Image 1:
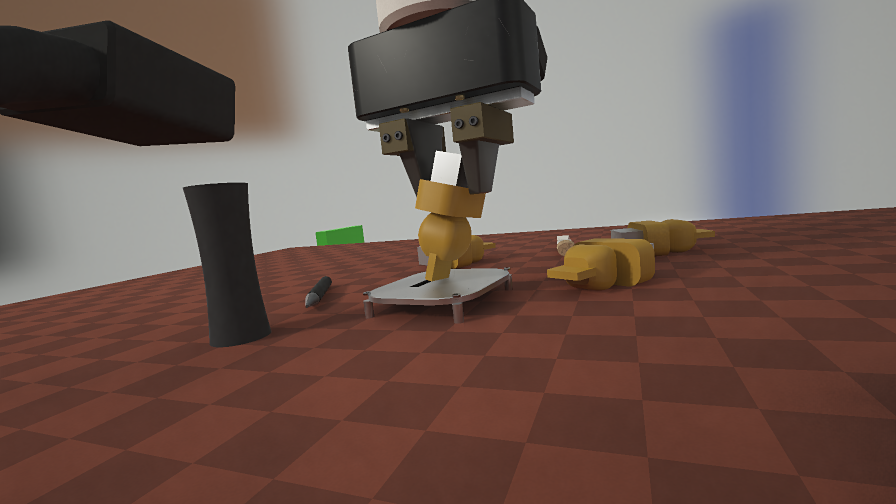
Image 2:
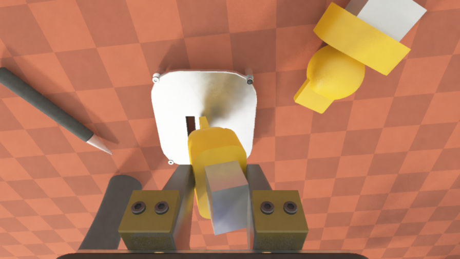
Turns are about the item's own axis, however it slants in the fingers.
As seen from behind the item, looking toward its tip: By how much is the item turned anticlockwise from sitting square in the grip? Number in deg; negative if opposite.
1

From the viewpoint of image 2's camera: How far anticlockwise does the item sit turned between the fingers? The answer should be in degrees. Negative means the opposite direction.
1

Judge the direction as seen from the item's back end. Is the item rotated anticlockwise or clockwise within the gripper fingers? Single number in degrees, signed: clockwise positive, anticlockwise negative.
-1
